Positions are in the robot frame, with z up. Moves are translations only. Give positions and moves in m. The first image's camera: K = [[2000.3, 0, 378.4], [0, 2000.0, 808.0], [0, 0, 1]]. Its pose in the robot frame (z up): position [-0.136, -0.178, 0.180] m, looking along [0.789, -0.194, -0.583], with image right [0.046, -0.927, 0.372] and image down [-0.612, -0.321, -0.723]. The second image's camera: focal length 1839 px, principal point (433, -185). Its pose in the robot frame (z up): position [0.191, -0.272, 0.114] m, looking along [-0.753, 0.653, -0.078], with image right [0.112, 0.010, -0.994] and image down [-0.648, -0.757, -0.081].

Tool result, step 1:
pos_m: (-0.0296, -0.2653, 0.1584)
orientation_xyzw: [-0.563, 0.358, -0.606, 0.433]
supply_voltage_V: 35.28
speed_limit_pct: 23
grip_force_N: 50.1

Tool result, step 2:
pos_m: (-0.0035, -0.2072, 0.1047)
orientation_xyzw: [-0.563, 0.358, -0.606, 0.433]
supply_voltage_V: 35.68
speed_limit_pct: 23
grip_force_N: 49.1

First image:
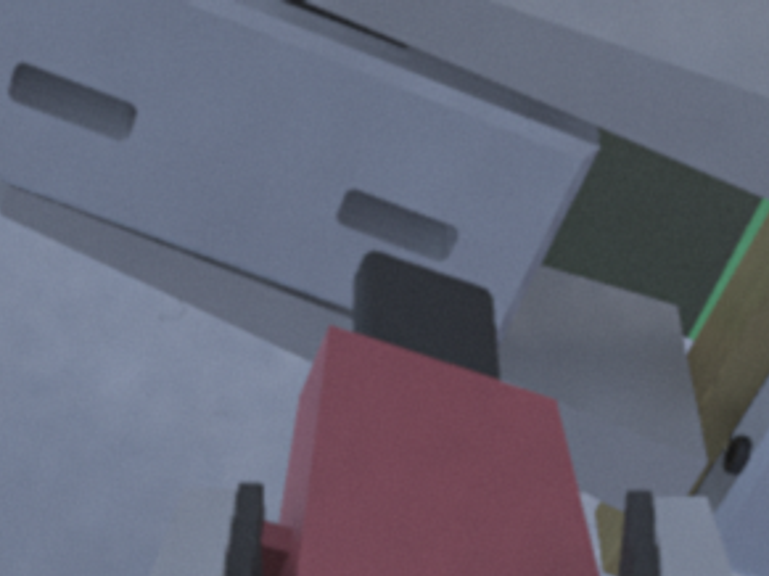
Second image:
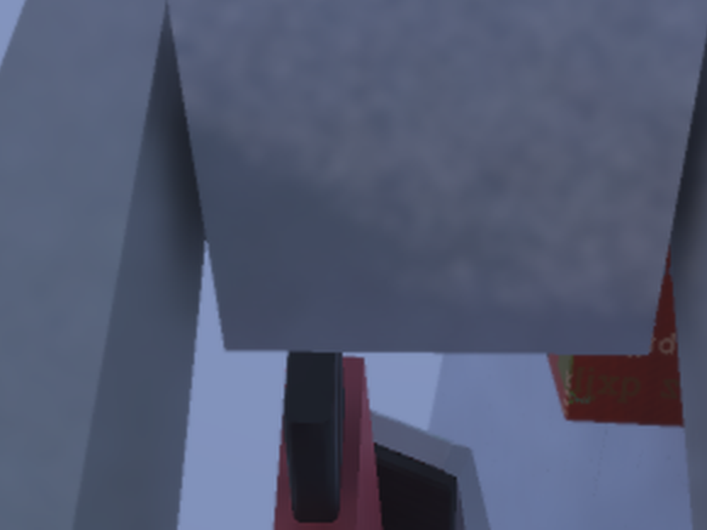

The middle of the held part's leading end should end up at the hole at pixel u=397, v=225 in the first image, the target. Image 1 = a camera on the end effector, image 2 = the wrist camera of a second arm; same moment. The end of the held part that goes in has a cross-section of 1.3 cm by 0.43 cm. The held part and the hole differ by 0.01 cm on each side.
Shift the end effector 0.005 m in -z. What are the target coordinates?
(-0.0035, -0.2072, 0.0997)
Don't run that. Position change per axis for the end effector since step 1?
(0.0261, 0.0581, -0.0537)
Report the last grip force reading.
49.1 N
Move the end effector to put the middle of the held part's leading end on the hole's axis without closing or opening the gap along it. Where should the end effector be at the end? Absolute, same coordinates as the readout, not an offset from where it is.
(-0.0020, -0.2086, 0.0921)
